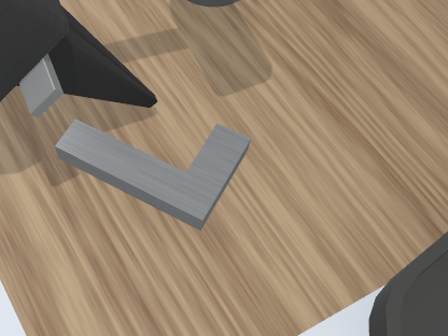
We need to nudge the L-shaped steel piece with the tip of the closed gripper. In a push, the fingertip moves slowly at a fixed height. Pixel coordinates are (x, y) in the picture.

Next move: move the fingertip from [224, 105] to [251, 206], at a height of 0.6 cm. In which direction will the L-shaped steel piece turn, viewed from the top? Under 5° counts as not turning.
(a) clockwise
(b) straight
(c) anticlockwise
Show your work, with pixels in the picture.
In the picture, it goes mostly down.
The center of mass is at [159, 169].
The push's line passes right of the center of mass.
Pushing down, right of the center of mass, turns it clockwise.
Answer: a
